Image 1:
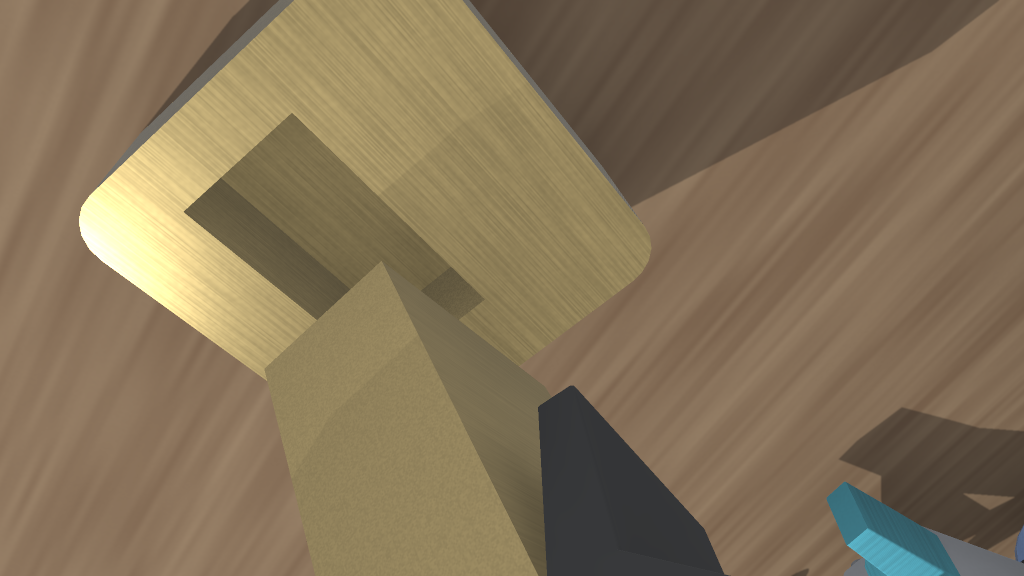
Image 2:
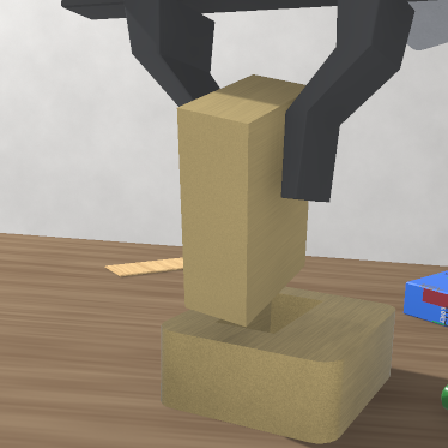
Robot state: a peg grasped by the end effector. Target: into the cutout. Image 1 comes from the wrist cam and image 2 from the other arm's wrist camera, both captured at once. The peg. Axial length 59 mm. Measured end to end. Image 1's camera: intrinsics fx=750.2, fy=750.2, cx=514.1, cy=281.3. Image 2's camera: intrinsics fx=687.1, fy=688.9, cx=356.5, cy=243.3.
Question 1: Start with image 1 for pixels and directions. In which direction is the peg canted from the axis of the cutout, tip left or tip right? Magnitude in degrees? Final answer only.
left, 15.1°
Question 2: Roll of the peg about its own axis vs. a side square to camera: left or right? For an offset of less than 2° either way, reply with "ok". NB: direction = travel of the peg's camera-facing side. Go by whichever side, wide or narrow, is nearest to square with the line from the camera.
left
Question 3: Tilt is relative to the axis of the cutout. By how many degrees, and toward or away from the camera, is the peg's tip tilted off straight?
6.6 degrees, toward the camera.
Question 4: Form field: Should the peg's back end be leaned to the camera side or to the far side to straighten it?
The back end should be leaned 6.6° to the camera side.
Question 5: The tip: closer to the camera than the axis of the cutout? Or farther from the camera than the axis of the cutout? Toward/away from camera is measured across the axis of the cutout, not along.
farther
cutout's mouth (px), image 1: (344, 258)
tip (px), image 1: (420, 378)
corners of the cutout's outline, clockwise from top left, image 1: (183, 211), (292, 112), (484, 299), (386, 376)
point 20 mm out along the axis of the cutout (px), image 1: (338, 337)
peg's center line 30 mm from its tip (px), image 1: (506, 561)
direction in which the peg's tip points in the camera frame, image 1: [-0.40, -0.57, 0.72]
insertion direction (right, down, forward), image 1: [-0.16, -0.50, 0.85]
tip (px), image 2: (248, 285)
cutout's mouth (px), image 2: (272, 310)
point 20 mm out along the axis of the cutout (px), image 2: (275, 251)
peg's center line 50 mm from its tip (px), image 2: (250, 127)
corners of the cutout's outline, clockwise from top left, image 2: (215, 322), (271, 292), (323, 301), (274, 333)
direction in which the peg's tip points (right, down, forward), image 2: [-0.09, 0.87, 0.48]
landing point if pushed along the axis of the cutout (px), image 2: (247, 324)
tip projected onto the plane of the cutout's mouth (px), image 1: (416, 328)
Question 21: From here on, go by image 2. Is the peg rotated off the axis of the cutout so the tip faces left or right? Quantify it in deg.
right, 0.8°
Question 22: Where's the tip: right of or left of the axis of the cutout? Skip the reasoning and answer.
left
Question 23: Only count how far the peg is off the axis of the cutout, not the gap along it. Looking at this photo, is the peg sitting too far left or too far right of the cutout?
It's sitting too far left.
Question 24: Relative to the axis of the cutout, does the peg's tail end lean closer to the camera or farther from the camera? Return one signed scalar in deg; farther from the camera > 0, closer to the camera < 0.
-16.4
